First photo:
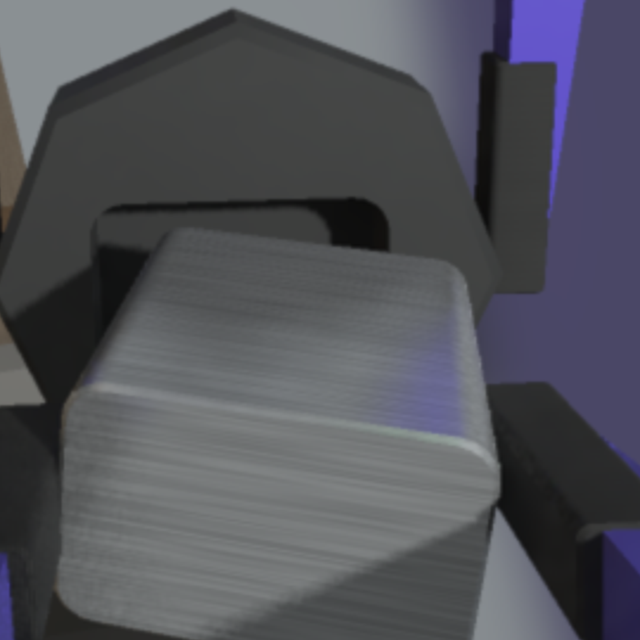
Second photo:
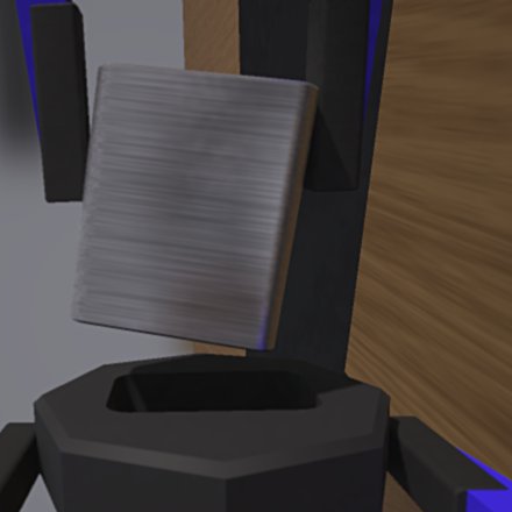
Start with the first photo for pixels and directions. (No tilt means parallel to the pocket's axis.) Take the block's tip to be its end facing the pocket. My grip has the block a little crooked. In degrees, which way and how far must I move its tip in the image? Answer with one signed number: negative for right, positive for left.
10°
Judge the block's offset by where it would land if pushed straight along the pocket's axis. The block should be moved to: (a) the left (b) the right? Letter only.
a
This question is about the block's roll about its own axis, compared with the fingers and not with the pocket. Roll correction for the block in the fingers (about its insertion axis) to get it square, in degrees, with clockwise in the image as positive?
-8°
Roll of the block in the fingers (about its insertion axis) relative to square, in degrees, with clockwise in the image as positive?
8°
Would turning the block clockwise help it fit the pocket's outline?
No.
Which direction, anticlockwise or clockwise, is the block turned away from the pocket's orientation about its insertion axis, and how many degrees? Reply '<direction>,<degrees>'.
clockwise,6
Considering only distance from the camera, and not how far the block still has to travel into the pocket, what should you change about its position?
Move it closer to the camera
